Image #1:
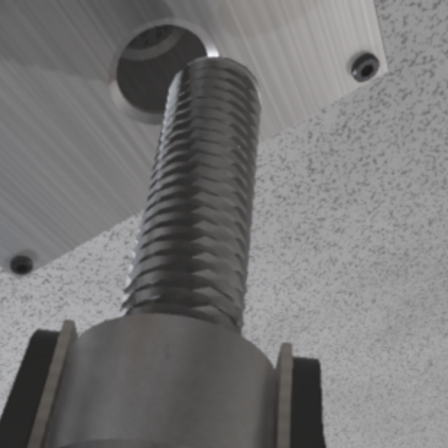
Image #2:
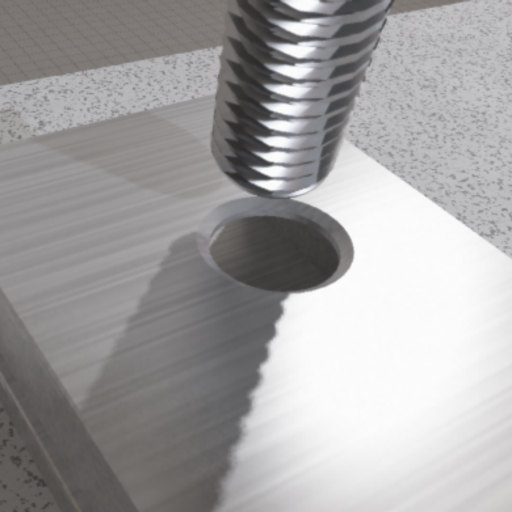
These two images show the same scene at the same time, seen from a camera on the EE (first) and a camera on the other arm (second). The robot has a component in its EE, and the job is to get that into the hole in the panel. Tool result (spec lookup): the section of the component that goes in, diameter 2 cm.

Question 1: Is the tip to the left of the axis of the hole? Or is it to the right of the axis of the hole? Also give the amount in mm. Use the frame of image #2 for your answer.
Left, 2.7 mm
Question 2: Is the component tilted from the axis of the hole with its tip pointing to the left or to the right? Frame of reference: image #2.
Left
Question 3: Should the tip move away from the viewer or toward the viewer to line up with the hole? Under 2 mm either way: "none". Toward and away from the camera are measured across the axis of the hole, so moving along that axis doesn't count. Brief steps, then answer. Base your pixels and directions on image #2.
Image #2: tip at (272, 150), hole at (275, 241)
Image #1: tip at (215, 98), hole at (164, 76)
Let g be the gap along the axis, d the offset away from image #2's camera, and s the offset to the right in image #2
s ≈ -2.7 mm
In image #2 it looks 13.8 mm out along the axis: 0.8 g + 0.6 d + 0.01 s = 13.8
In image #1 it looks 8.5 mm across the axis (right is positive): 0.86 d - 0.51 s = 8.5
Solving: g = 11.1 mm, d = 8.3 mm
Answer: Toward
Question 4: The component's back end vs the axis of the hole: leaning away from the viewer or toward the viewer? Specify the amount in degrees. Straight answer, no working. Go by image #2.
Toward, 20 deg
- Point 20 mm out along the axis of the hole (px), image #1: (185, 134)
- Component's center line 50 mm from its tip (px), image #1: (187, 278)
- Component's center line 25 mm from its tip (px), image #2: (303, 19)
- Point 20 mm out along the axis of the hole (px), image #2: (294, 125)
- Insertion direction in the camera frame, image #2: [-0.07, 0.71, 0.70]
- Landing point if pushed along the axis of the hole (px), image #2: (264, 208)
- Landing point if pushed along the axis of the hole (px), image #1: (203, 68)
